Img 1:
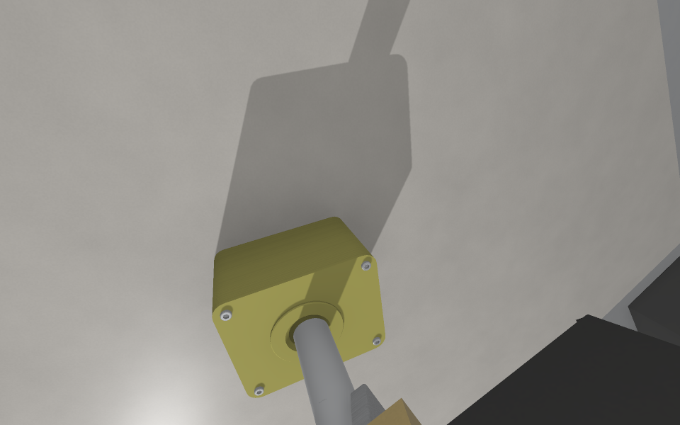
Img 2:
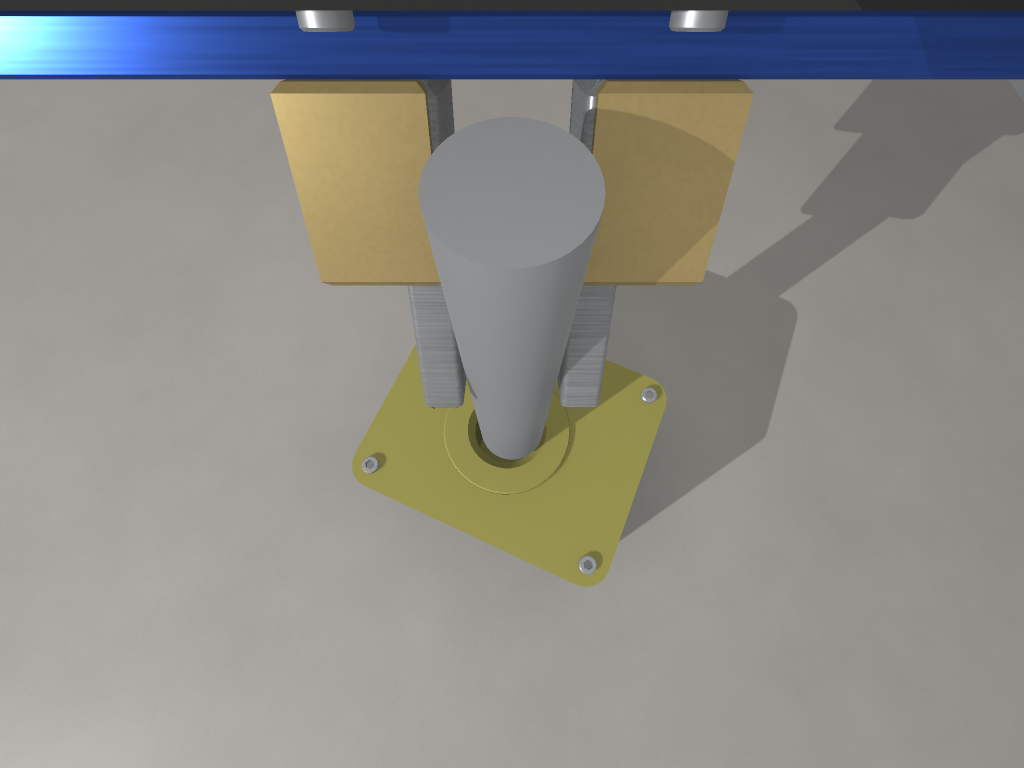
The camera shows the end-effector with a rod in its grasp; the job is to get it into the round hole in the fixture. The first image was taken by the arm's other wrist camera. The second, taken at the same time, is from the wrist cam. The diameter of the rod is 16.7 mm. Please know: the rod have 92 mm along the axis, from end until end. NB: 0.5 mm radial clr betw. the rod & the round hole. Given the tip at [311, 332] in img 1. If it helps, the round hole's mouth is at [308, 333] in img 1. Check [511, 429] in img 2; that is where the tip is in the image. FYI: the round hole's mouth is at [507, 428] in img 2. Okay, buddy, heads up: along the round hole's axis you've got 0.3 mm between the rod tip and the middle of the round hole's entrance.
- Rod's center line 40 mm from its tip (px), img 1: [339, 416]
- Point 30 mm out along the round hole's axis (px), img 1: [328, 390]
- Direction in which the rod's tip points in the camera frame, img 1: [-0.32, -0.39, 0.86]
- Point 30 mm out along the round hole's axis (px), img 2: [508, 395]
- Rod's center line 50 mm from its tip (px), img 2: [511, 361]
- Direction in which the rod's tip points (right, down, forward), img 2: [0.00, 0.32, 0.95]
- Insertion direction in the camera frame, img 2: [-0.02, 0.32, 0.95]
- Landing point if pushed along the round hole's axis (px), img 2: [511, 429]
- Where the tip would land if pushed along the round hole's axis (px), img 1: [311, 332]
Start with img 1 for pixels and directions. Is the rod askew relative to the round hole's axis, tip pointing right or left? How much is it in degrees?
Right, 1 degree
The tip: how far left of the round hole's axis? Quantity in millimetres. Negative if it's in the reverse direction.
-1.3
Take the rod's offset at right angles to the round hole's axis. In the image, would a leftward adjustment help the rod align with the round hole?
Yes
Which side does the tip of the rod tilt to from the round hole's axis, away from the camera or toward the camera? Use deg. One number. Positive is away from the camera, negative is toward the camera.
0
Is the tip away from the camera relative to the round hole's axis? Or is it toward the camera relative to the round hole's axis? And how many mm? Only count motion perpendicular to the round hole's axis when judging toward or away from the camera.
Toward, 0.3 mm
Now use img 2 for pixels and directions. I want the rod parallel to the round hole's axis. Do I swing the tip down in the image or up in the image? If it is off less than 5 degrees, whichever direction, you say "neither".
neither
